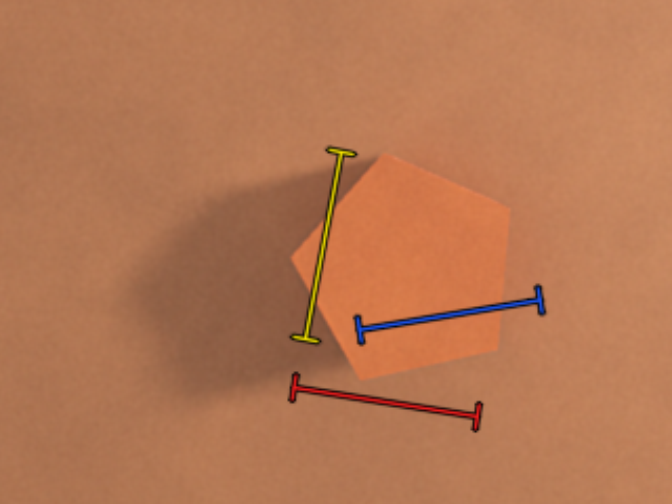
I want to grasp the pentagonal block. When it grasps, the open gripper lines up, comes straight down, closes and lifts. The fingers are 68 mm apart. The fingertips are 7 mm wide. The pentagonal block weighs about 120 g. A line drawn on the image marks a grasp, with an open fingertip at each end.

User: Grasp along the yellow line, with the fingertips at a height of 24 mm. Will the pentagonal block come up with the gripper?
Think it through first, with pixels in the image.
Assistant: Open fingertips: [305, 339] and [341, 152]
Way in: clear.
The fingers overlap it by 10 mm from their tips.
They meet a corner or a slope.
That's too steep for friction to hold.
Answer: No
